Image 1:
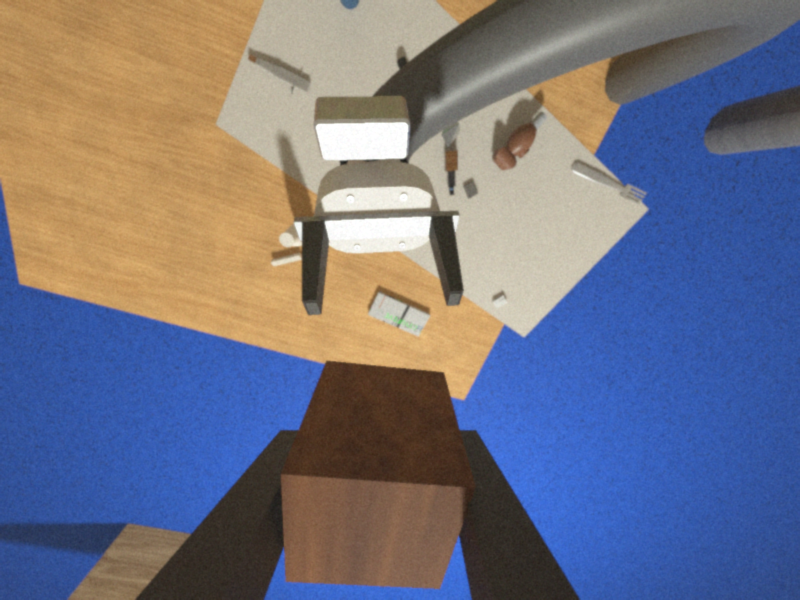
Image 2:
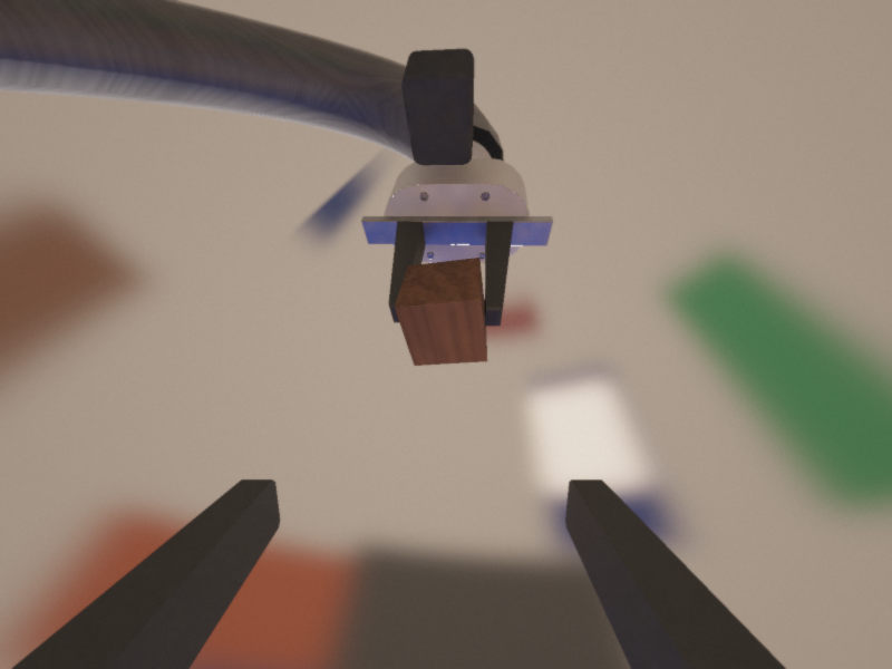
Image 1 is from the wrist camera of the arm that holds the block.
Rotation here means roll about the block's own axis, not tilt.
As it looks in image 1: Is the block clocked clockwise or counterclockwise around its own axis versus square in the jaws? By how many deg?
Clockwise, 8°
